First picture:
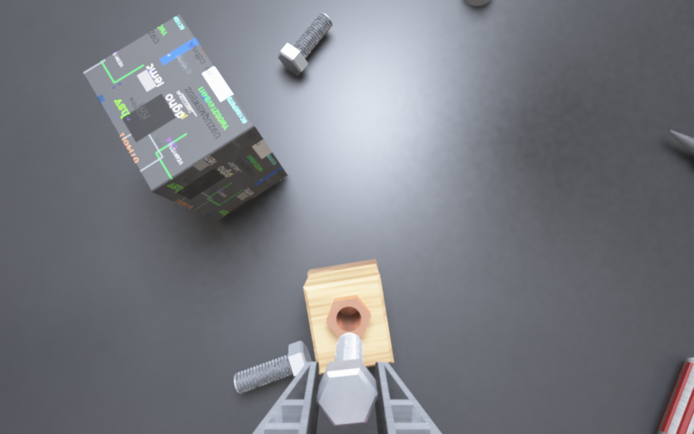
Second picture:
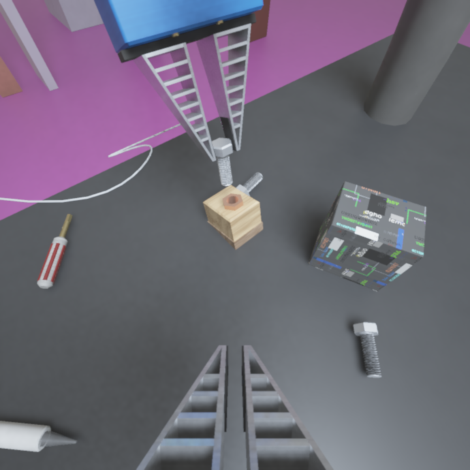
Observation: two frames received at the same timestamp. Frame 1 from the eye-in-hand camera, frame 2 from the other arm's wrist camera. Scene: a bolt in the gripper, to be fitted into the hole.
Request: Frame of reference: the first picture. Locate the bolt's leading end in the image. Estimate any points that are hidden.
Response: [349, 345]

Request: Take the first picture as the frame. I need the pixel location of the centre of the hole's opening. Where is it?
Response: [348, 319]

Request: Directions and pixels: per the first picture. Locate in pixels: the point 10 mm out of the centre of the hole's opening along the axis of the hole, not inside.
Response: [348, 326]

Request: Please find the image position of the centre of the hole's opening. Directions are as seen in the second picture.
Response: [232, 199]

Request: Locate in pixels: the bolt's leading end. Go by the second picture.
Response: [226, 182]

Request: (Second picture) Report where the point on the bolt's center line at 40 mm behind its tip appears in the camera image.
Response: [221, 146]

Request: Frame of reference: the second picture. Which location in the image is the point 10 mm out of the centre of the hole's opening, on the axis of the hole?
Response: [231, 192]

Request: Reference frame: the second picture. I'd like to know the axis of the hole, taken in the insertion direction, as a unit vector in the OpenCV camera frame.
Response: [0.14, 0.68, 0.72]

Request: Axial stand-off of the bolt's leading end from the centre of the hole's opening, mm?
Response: 19.4 mm

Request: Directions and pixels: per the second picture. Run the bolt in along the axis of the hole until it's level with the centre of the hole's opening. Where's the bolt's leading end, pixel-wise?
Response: [229, 197]

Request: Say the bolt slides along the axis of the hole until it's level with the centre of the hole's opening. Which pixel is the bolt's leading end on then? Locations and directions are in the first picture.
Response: [349, 329]

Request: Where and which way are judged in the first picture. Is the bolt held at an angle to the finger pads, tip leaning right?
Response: yes

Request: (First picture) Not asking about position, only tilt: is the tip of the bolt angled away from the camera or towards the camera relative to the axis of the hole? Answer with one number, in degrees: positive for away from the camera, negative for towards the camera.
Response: 0

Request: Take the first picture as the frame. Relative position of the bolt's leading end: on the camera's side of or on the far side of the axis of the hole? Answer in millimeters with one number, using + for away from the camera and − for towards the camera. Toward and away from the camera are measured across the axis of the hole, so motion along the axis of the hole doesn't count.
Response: +5.2

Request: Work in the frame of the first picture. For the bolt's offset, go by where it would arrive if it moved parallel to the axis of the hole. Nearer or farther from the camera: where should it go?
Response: nearer

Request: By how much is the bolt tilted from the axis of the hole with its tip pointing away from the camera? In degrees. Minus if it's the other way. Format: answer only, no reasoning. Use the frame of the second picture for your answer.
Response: 0

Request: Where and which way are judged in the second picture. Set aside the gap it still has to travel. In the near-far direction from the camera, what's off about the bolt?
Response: It's too far from the camera.

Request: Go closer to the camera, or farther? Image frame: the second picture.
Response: Closer.
